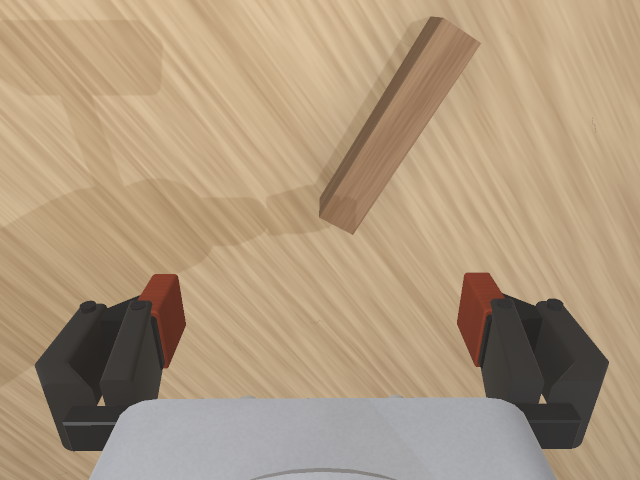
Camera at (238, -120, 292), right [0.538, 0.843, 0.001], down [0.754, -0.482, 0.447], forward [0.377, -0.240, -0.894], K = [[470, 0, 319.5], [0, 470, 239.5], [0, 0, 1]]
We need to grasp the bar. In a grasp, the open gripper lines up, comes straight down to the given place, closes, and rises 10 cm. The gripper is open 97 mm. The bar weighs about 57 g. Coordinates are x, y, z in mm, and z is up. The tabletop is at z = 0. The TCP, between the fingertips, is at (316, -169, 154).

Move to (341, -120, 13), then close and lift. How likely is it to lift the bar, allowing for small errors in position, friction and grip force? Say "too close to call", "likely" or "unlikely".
likely

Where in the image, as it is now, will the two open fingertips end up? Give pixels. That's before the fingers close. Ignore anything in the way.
(329, 163) and (487, 162)

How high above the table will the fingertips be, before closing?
13 mm
